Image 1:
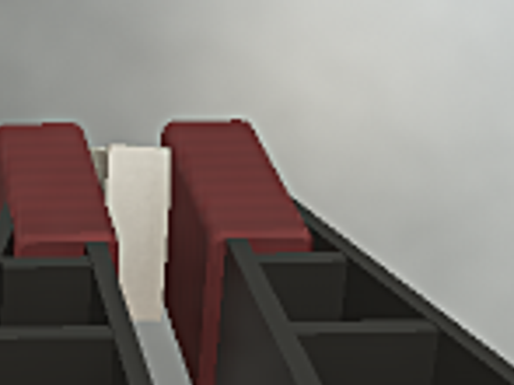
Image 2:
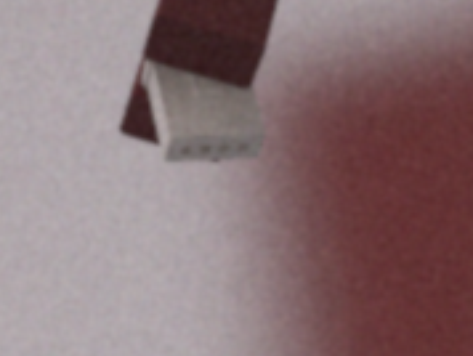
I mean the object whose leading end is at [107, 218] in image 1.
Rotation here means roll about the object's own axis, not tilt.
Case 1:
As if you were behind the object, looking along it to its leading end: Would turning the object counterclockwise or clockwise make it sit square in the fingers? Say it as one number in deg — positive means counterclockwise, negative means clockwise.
4
